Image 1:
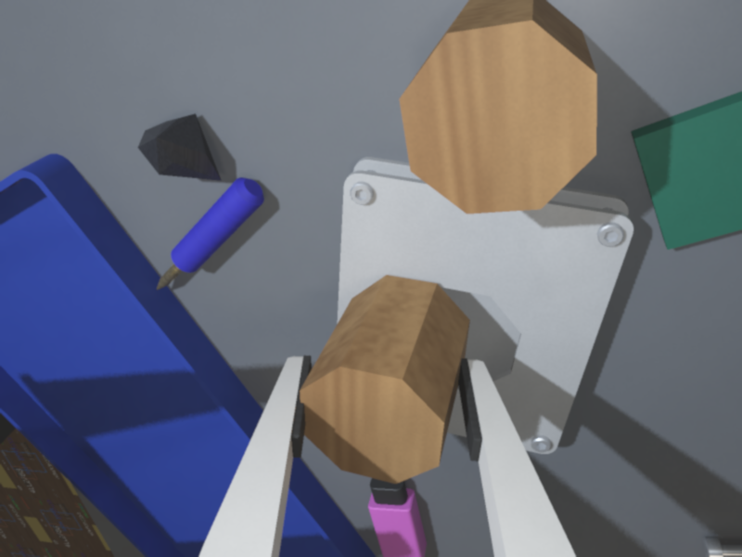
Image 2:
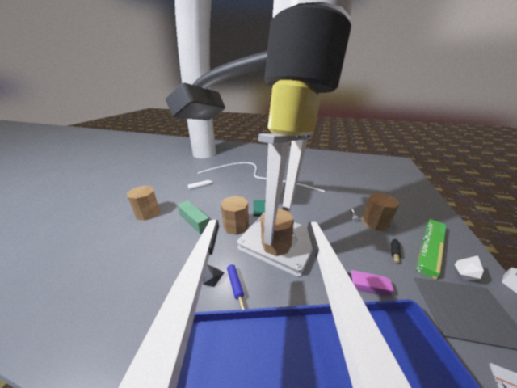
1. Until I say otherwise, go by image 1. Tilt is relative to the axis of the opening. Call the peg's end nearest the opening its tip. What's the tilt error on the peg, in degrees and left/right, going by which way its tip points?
3° right

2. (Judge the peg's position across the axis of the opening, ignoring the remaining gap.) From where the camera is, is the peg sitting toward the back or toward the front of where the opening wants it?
front

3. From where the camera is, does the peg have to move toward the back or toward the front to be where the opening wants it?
back

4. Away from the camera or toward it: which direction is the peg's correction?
Away from the camera.

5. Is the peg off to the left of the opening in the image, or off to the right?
It's off to the left.

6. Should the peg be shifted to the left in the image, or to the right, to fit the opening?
It should be shifted to the right.
